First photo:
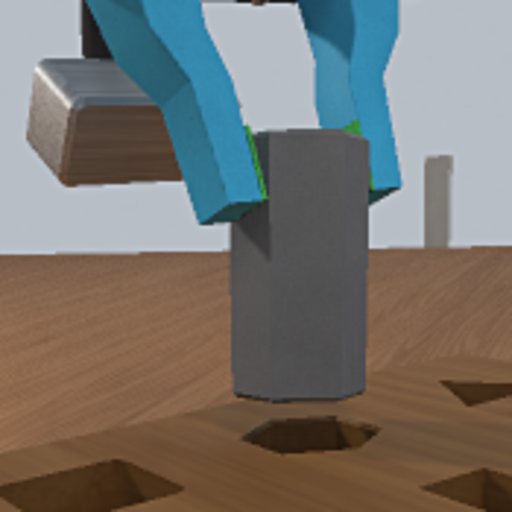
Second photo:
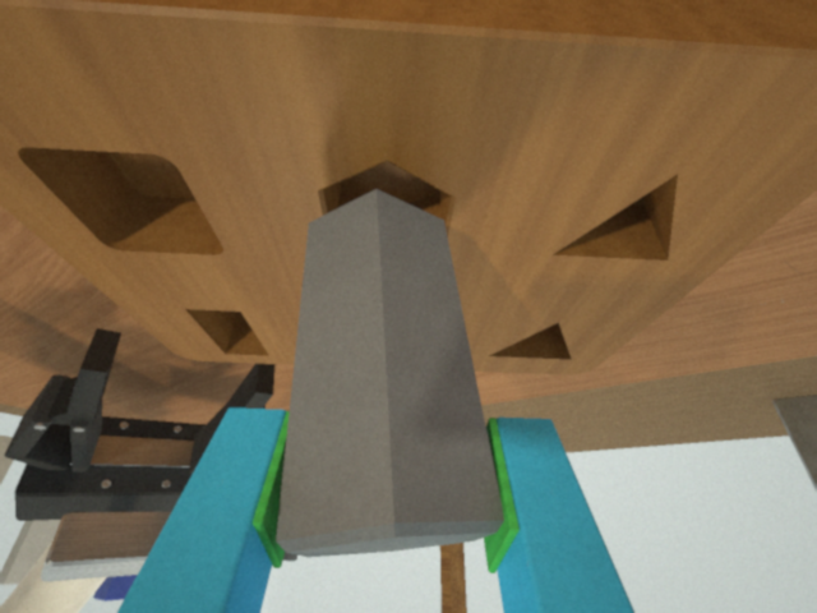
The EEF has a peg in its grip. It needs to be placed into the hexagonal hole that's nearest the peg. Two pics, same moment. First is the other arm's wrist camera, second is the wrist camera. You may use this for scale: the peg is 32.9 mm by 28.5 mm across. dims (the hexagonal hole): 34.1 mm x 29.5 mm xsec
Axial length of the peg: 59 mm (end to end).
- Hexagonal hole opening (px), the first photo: (311, 433)
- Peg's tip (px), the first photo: (299, 396)
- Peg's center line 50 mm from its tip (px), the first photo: (299, 178)
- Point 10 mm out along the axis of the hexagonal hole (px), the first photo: (309, 394)
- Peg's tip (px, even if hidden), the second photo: (377, 245)
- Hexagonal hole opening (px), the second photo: (387, 222)
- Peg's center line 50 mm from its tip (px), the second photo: (389, 479)
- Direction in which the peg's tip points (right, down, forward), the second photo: [-0.08, -0.81, 0.58]
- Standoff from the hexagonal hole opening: 0.0094 m
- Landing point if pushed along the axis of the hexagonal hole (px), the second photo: (380, 215)
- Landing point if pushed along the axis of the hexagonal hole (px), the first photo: (300, 433)
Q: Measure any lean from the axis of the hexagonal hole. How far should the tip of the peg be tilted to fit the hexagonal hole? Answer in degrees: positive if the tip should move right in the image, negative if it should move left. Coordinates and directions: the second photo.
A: +6°
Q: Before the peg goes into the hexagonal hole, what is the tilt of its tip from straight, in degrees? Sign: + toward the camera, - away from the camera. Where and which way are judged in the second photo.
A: -5°
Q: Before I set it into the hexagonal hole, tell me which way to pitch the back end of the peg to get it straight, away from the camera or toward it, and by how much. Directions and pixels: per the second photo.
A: Away from the camera by 5°
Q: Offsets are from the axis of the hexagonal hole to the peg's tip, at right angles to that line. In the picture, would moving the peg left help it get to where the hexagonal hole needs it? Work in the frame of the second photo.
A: No
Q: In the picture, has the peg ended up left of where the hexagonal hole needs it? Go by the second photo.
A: Yes
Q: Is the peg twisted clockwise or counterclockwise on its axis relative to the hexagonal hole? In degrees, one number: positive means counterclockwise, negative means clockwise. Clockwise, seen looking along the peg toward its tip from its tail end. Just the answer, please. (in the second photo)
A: 0
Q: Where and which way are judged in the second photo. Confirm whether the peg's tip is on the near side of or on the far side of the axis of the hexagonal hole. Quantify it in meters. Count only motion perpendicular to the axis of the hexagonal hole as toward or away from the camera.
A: Near side, 0.0020 m
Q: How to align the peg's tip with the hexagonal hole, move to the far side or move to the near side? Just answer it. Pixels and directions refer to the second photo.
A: Far side
